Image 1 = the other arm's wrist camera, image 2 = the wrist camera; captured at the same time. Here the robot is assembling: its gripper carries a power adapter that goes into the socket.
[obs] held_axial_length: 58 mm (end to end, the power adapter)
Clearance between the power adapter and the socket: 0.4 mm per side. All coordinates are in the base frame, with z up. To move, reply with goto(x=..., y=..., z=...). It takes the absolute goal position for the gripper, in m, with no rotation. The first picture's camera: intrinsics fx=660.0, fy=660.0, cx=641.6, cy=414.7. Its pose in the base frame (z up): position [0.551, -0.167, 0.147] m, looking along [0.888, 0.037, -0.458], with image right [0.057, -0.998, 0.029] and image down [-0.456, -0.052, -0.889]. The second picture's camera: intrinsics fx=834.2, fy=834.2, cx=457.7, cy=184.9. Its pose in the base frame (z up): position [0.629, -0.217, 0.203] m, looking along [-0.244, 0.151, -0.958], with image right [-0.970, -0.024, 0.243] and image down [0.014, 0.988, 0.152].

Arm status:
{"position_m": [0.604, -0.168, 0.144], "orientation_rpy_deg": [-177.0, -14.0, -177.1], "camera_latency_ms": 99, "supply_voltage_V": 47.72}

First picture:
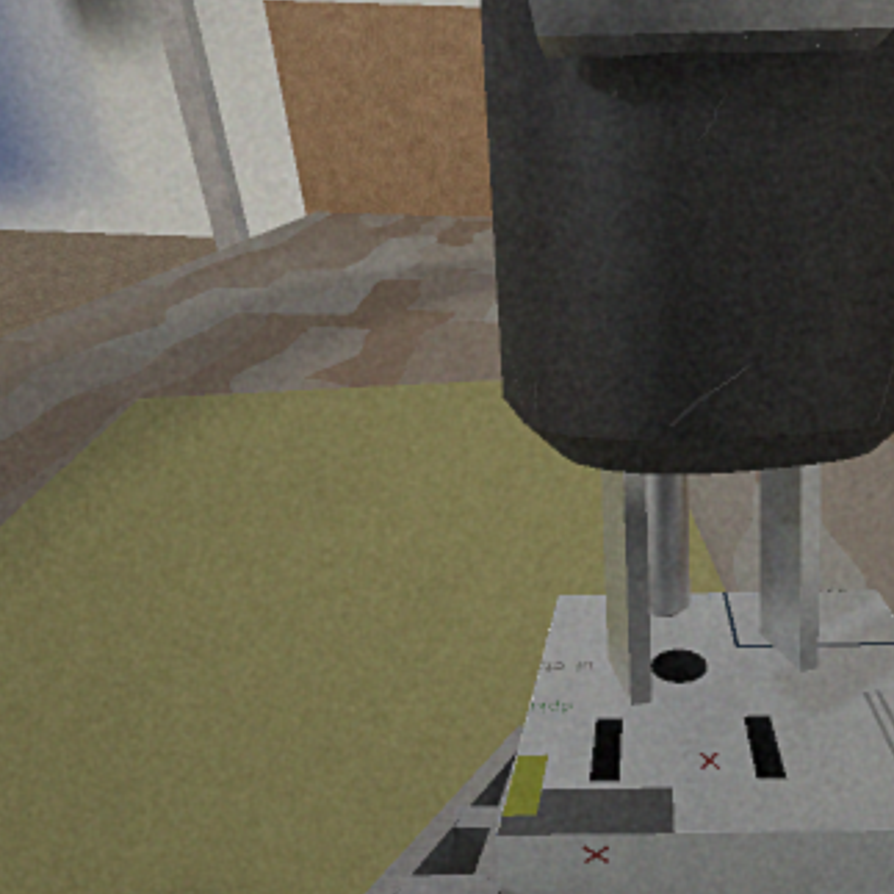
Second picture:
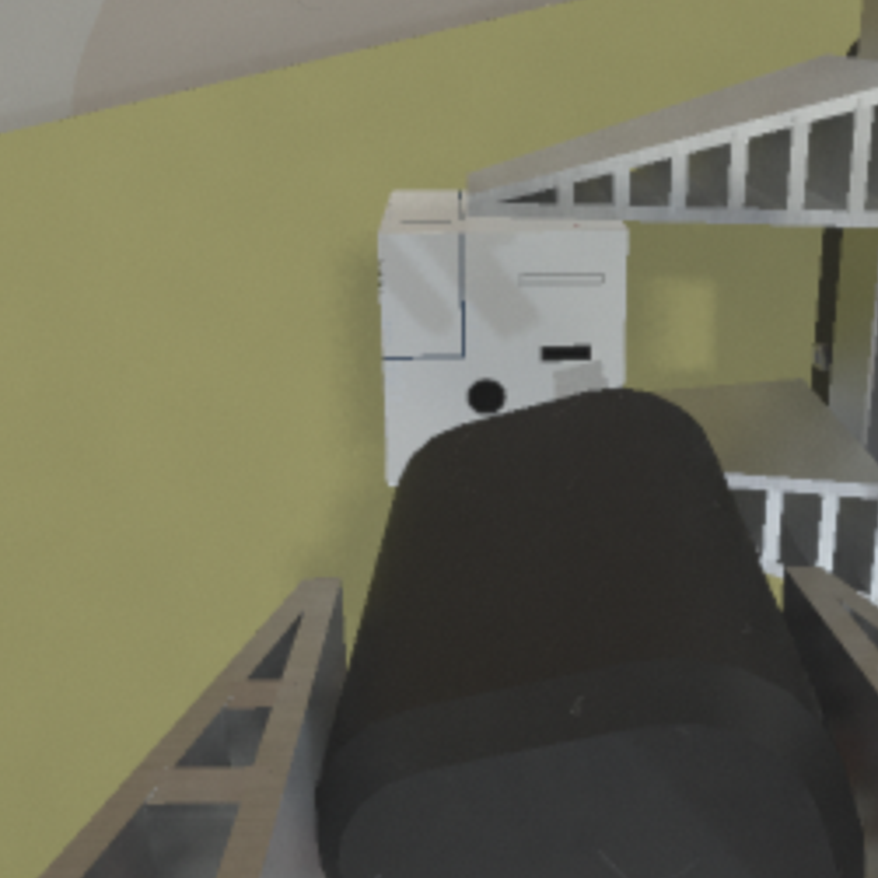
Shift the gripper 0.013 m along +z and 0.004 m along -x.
goto(x=0.600, y=-0.168, z=0.157)
